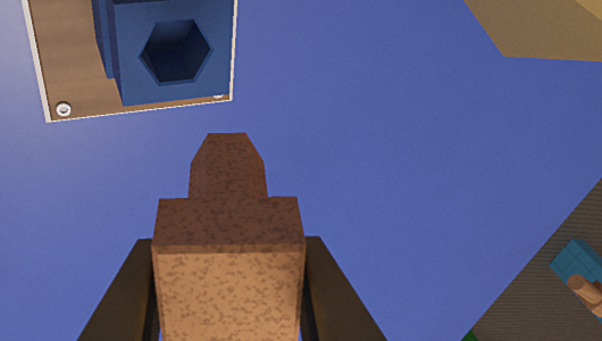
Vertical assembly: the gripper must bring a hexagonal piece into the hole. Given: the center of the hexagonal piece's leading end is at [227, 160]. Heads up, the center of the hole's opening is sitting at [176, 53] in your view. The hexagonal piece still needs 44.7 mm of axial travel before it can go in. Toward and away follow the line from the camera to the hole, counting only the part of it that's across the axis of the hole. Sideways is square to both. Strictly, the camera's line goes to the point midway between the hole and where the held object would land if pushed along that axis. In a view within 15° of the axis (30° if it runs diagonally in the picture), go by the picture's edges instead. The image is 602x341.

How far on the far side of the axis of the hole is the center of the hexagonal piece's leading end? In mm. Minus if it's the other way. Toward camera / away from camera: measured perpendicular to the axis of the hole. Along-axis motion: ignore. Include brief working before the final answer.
Tip at [227, 160], hole at [176, 53]
Gap along the axis ≈ 44.7 mm
Pushed straight in, it lands at [185, 72]
Its miss has a component of 21.0 px further from the camera
Scale that way ≈ 3.13 px/mm
Offset = 21.0 / 3.13 = 6.7 mm
=> 6.7
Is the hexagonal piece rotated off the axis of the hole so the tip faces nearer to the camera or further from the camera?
further
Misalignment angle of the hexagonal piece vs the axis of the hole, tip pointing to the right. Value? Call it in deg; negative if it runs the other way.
11
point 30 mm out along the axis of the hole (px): [202, 107]
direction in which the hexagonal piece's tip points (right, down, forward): [0.00, -0.61, 0.79]
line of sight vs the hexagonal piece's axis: 28 degrees
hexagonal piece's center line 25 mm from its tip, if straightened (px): [259, 227]
